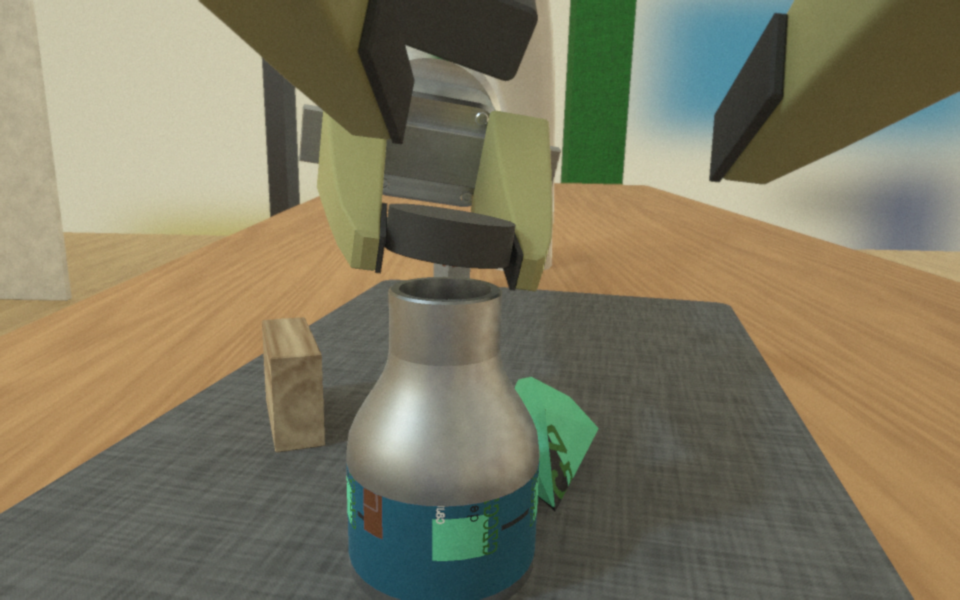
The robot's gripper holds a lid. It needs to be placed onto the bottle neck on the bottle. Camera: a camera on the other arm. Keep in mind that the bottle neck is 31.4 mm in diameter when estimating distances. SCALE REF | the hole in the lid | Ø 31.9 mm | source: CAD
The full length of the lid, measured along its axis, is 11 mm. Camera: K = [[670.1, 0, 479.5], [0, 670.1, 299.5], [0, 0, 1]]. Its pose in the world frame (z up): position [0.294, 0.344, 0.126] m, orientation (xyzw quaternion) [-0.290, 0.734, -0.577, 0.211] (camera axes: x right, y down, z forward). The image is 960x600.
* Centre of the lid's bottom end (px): (446, 255)
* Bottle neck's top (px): (445, 288)
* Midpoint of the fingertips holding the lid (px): (449, 264)
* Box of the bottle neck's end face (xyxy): [391, 276, 499, 301]
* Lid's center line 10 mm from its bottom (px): (452, 218)
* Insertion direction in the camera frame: [-0.02, 0.97, 0.25]
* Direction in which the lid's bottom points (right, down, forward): [-0.16, 0.97, 0.21]
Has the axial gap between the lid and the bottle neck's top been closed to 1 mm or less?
No
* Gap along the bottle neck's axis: 9.6 mm
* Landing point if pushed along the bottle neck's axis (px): (446, 289)
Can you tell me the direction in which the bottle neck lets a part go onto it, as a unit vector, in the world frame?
[0.00, 0.00, -1.00]
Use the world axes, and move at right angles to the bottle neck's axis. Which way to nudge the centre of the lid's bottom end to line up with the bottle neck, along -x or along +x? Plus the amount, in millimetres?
0.9 mm +x
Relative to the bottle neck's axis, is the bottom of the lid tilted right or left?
Left
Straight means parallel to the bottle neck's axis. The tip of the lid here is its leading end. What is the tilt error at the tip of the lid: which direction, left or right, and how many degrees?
Left, 8°
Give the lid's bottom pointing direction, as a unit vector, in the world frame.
[0.07, 0.12, -0.99]
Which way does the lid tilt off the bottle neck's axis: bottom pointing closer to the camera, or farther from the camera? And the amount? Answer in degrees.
2° closer
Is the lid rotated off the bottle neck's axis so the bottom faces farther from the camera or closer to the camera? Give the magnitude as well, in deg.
2° closer
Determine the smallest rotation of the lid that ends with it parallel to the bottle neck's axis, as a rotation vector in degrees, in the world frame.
[-7, 4, 0]
